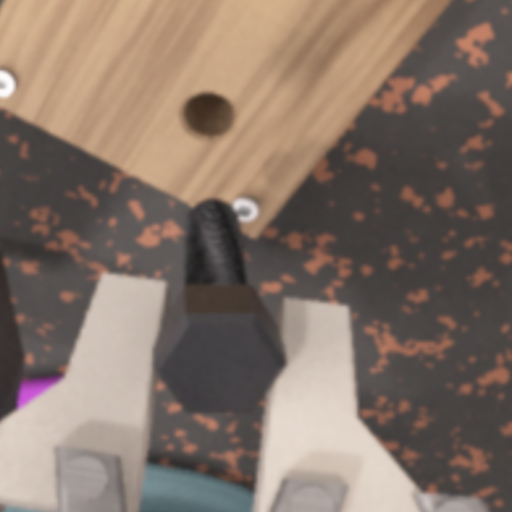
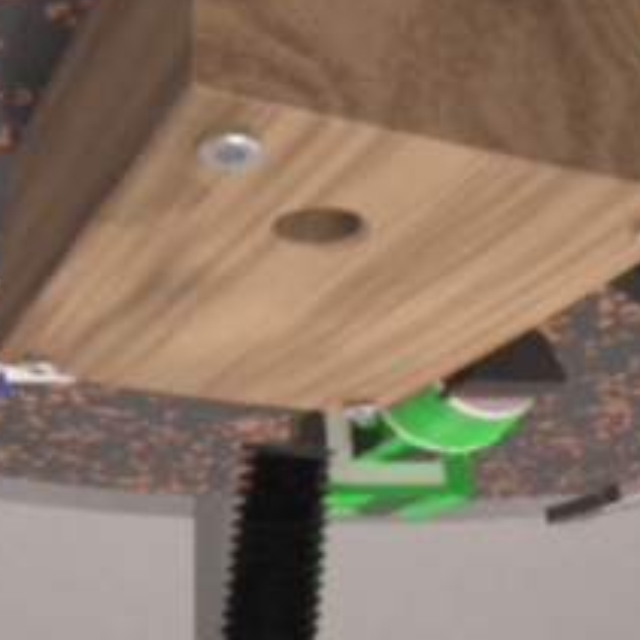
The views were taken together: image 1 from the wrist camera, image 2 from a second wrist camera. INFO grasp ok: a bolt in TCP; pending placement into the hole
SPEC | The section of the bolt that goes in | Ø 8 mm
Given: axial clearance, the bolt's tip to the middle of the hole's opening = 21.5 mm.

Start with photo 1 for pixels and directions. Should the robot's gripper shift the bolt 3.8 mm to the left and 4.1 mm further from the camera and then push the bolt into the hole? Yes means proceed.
No. That move goes the wrong way. Swing the bolt's rear end 5° to the left and 16° further from the camera, pivoting on its tip. Shift the bolt 3.8 mm to the left and 4.1 mm nearer to the camera. Then slide it straight in.
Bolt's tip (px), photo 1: (212, 222)
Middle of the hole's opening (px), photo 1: (209, 117)
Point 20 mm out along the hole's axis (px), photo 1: (192, 188)
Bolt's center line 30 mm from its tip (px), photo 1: (217, 324)
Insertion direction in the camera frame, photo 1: [0.08, -0.65, 0.75]
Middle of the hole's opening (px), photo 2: (317, 231)
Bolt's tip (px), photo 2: (287, 445)
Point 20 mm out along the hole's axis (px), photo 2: (327, 439)
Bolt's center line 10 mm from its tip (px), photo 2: (276, 565)
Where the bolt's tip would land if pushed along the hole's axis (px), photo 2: (280, 211)
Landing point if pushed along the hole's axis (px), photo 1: (227, 142)
